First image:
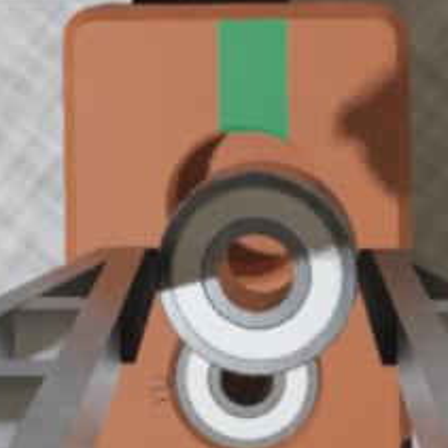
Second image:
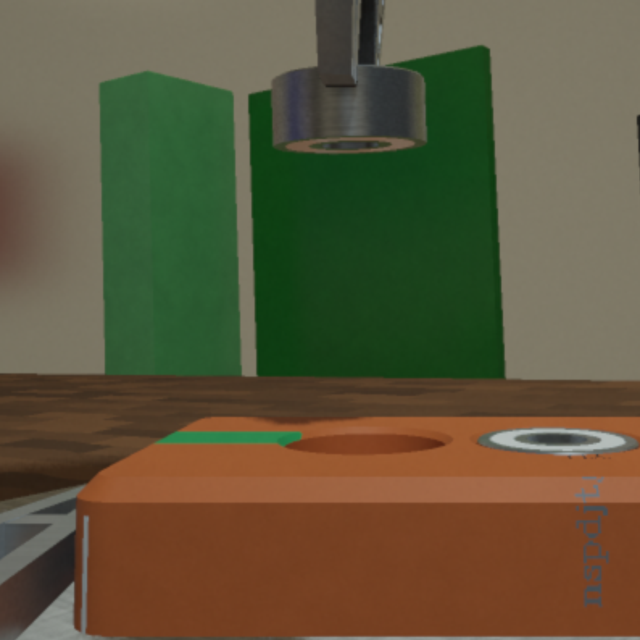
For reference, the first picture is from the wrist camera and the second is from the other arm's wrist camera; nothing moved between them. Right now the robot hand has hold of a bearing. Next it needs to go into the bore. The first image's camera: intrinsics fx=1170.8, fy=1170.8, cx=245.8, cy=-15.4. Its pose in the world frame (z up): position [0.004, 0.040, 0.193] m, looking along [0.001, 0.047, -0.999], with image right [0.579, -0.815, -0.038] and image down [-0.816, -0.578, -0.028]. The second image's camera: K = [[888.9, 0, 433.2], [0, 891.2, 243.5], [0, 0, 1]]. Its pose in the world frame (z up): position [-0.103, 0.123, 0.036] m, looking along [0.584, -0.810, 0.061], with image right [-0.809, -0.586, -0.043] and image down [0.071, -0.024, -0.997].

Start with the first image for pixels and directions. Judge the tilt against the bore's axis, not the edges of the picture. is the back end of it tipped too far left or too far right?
left

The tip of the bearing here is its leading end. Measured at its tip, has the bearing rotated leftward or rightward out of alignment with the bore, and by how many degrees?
Rightward, 3°

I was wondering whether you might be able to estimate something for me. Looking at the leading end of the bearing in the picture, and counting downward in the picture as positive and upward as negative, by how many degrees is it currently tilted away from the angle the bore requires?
+2°

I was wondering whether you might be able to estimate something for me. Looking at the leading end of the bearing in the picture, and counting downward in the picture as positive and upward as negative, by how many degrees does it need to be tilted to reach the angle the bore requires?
-2°

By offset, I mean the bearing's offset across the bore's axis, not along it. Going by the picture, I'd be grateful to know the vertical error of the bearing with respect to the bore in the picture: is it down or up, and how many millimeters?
Up, 3 mm

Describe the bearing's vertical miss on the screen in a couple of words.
Too far up
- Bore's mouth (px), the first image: [244, 205]
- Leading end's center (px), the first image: [263, 255]
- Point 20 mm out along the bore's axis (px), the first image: [238, 236]
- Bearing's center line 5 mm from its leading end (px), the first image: [259, 264]
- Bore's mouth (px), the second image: [365, 439]
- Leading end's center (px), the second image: [350, 145]
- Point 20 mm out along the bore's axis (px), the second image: [366, 292]
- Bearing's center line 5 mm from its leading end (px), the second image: [349, 110]
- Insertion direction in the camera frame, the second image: [0.00, 1.00, -0.06]
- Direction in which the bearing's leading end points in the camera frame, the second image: [0.04, 1.00, 0.00]
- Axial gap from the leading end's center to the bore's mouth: 41 mm
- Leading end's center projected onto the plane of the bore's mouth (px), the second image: [349, 435]
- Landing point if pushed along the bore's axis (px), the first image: [269, 187]

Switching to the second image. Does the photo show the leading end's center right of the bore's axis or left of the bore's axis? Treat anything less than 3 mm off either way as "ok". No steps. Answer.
ok

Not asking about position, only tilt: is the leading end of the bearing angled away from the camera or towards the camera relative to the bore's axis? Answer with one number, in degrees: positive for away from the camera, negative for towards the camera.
3
